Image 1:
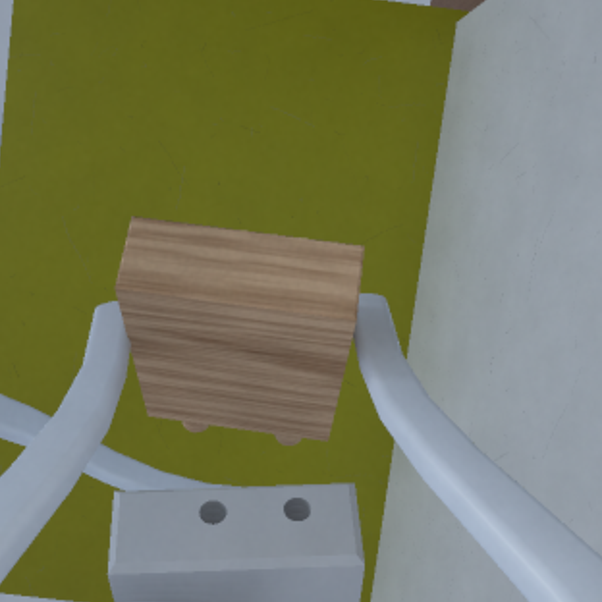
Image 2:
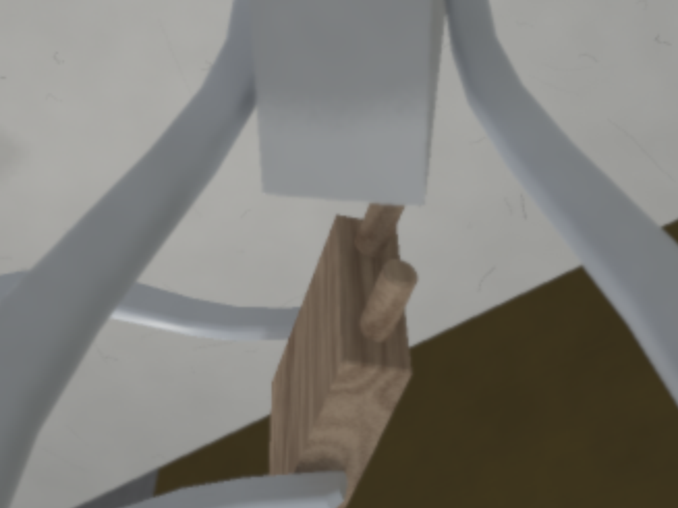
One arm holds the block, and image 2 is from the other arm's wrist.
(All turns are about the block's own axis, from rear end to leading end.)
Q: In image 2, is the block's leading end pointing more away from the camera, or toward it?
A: Toward

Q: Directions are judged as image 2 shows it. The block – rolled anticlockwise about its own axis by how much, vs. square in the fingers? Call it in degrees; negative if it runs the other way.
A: 10

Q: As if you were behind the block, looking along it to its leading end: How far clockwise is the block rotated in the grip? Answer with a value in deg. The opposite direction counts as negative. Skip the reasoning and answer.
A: 10

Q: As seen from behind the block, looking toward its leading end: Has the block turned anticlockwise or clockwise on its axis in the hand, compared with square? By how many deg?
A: Clockwise, 10 deg

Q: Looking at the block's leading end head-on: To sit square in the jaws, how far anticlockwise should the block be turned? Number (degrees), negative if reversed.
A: -10
